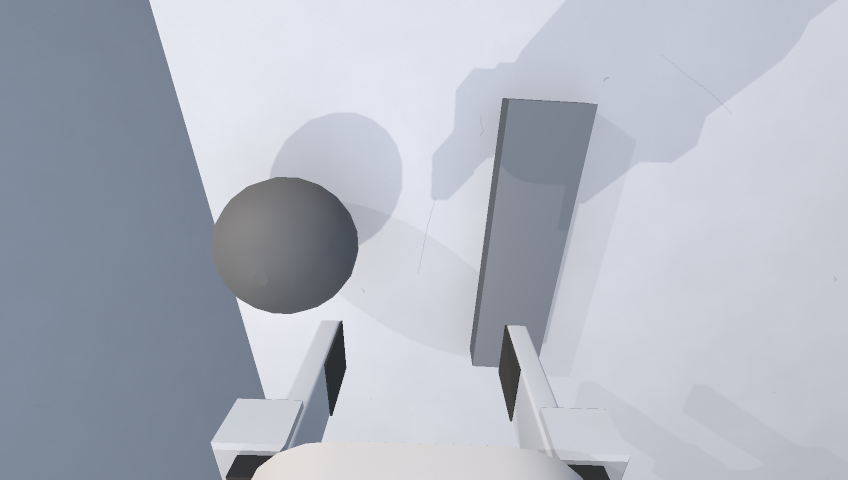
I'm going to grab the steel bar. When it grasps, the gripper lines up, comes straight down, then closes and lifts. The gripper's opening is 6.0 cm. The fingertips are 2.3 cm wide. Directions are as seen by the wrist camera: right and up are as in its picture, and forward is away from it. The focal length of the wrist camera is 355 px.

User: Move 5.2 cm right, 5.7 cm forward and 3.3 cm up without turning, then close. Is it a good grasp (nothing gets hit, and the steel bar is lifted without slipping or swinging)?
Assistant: Yes
